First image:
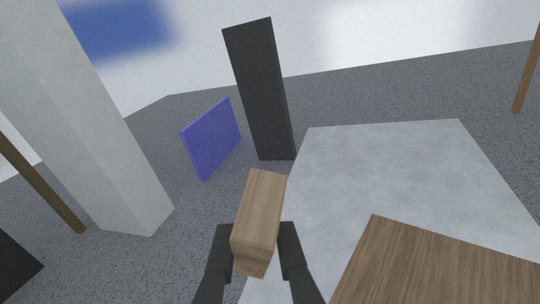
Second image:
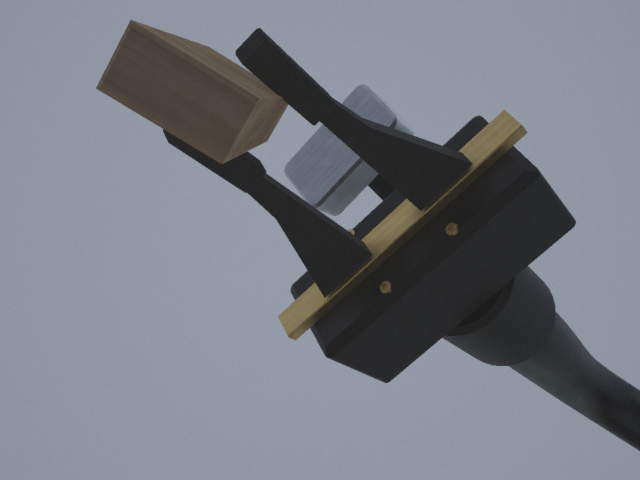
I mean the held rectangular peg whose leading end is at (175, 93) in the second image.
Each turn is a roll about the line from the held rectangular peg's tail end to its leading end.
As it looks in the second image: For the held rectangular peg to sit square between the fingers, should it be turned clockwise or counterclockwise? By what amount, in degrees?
clockwise, 15°
